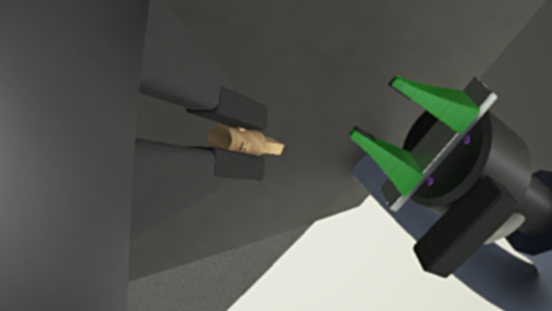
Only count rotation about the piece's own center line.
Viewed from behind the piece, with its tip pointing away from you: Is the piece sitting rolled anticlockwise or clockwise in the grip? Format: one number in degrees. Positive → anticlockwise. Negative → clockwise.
-23

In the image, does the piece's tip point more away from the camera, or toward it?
away

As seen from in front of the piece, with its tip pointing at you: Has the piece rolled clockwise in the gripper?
no

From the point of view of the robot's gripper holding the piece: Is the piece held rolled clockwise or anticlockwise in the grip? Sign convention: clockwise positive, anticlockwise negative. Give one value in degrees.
23

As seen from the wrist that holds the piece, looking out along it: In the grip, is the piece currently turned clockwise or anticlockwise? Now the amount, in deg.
clockwise, 23°
